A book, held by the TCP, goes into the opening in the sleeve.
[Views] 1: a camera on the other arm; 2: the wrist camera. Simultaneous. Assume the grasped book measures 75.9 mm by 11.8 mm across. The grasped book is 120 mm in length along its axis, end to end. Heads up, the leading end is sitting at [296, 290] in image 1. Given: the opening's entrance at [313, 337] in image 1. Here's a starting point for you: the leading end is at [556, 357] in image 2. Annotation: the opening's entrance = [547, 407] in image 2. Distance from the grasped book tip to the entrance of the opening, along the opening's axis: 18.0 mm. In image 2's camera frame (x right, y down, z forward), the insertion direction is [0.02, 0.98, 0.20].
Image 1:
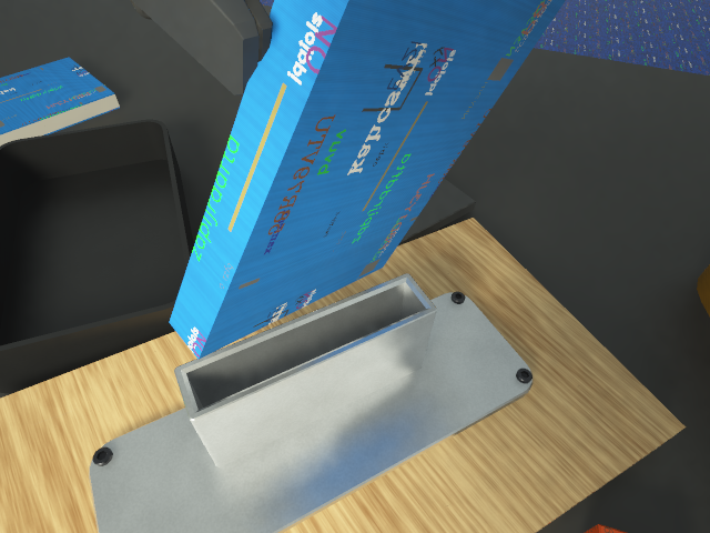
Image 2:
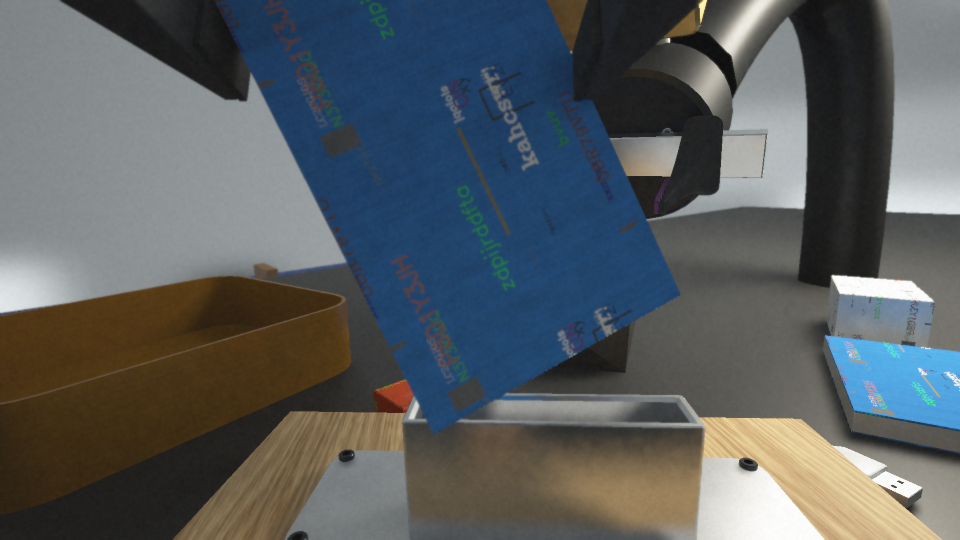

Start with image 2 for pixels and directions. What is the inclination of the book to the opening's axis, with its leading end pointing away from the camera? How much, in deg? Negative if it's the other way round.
-3
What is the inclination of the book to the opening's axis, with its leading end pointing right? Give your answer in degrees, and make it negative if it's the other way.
25
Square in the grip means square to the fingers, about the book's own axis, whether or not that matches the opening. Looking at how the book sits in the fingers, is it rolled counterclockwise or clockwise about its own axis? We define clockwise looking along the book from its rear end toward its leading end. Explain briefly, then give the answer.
Across its leading end, its midline runs from [431, 427] to [668, 294]
Square in the fingers, that would run from [431, 416] to [684, 296]
So it's rolled about 13° counterclockwise
Answer: counterclockwise
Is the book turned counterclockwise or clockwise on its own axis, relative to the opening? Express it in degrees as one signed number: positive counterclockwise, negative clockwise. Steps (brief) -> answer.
Across its leading end, its midline runs from [431, 427] to [668, 294]
Matched to the opening, that would run from [433, 411] to [689, 299]
So it's rolled about 19° counterclockwise
Answer: 19
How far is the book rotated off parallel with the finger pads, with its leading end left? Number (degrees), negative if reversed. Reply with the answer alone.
-26
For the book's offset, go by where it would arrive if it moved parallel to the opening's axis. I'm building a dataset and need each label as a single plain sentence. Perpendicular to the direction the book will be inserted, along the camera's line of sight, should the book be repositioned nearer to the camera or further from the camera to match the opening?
It should be repositioned further from the camera.
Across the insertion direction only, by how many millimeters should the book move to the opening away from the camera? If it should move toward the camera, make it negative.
+5.7 mm
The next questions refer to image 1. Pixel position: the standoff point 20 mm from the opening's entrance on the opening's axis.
[310, 298]
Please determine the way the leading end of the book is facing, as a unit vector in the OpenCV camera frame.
[-0.43, 0.68, 0.59]
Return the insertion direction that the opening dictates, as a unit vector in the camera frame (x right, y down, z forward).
[-0.03, 0.66, 0.75]
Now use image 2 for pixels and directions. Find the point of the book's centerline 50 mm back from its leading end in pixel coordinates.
[476, 190]
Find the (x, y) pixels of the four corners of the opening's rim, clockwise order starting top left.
[421, 395], [676, 398], [692, 421], [413, 416]
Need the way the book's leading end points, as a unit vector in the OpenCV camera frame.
[0.44, 0.90, 0.07]
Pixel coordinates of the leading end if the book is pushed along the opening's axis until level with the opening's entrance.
[555, 418]
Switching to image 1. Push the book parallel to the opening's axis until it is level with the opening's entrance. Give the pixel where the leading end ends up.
[300, 325]
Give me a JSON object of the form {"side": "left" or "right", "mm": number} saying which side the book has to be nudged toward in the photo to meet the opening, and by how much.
{"side": "right", "mm": 3.6}
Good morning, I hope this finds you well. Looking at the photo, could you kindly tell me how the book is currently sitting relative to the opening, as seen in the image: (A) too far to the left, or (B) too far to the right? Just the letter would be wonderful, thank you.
A
